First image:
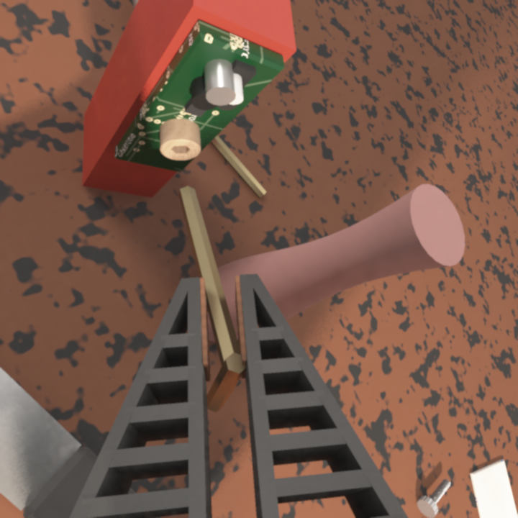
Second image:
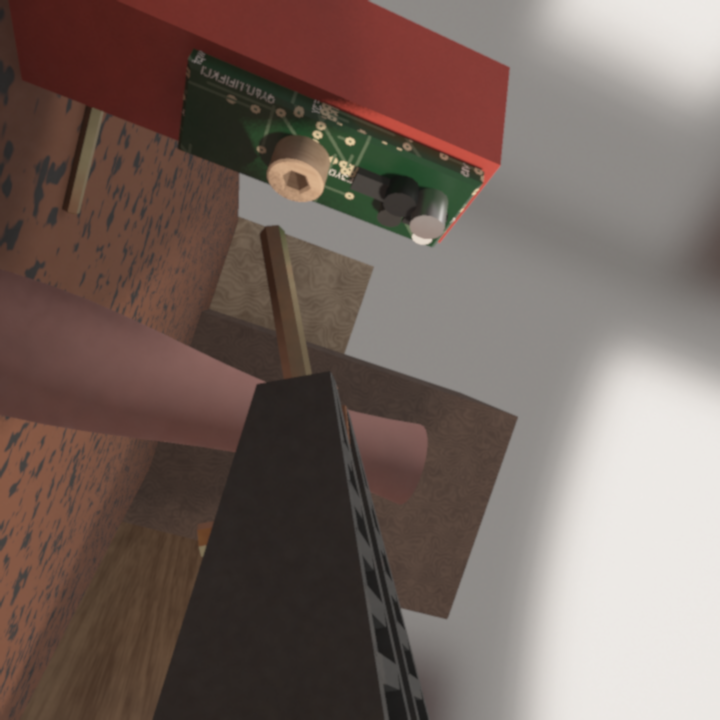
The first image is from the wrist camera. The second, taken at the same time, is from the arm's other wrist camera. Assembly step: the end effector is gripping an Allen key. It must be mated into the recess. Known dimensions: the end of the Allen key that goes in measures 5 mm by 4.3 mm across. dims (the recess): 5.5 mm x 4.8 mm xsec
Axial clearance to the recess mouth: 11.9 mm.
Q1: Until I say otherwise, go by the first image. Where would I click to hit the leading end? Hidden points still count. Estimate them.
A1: (186, 191)
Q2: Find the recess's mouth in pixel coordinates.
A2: (180, 151)
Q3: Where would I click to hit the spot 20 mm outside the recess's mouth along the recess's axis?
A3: (183, 215)
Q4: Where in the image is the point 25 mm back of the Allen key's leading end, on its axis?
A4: (204, 259)
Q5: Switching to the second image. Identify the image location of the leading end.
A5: (271, 230)
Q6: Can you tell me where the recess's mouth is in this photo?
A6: (294, 182)
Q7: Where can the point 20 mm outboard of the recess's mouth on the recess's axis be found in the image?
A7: (270, 260)
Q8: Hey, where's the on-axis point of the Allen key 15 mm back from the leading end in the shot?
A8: (283, 298)
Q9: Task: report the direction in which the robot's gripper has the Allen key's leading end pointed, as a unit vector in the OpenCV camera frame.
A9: [-0.20, -0.91, 0.37]
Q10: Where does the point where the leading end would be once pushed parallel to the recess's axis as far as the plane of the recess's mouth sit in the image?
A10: (286, 186)
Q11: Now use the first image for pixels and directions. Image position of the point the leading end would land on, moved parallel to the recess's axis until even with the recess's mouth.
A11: (184, 154)
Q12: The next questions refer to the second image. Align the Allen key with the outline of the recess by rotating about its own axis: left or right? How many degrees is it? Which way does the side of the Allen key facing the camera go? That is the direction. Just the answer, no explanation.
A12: 12.6 degrees right
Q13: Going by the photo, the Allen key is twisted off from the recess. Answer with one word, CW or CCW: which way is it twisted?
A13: CCW
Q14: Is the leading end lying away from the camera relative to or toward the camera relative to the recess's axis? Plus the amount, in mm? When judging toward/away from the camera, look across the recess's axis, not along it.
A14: 2 mm away
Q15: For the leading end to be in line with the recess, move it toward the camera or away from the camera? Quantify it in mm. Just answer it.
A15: 2 mm toward
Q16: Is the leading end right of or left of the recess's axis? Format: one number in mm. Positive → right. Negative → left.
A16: -1
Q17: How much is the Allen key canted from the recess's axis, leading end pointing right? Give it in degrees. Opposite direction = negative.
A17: -22.7
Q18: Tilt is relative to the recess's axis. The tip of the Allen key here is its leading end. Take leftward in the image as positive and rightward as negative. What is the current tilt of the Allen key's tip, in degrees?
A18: 22.7°
